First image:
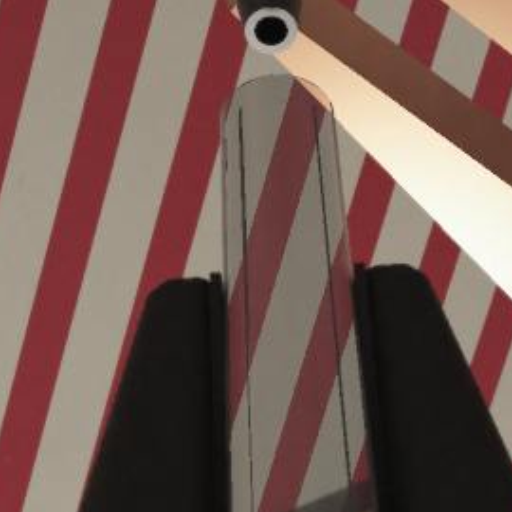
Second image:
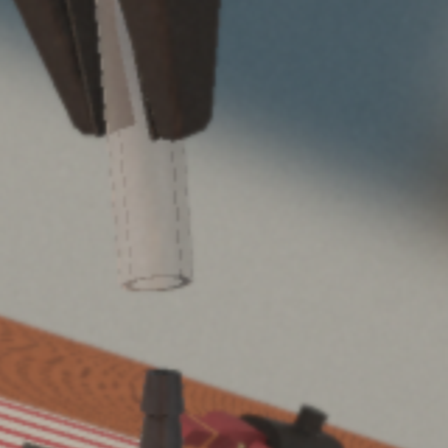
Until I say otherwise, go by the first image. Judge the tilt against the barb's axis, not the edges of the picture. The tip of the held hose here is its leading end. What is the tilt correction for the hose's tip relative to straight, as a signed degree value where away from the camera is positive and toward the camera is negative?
+8°

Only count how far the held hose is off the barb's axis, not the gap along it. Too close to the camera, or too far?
Too far.

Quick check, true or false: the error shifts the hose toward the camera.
False
